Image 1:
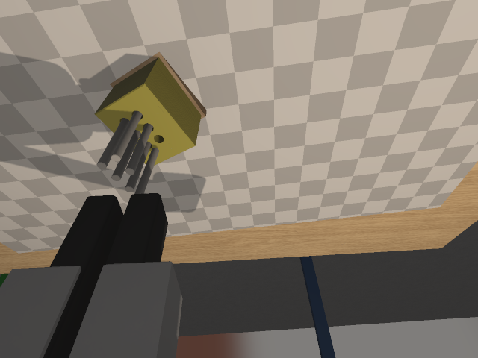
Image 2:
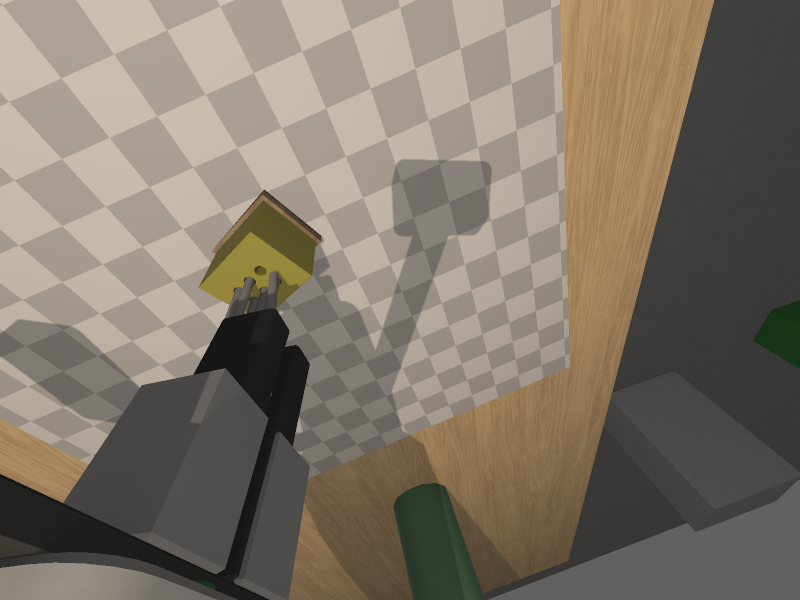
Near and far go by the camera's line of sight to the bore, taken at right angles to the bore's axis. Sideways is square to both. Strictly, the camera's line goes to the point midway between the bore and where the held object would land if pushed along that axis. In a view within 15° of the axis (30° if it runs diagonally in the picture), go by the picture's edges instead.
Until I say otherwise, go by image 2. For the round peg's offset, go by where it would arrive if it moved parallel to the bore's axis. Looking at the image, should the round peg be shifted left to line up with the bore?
Yes
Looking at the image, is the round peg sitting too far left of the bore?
No
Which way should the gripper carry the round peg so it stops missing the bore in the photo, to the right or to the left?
It should carry it to the left.
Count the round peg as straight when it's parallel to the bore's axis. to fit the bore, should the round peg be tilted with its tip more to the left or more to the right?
right
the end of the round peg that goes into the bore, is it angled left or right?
left
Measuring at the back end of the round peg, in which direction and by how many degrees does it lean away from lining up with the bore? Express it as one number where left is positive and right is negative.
-6°
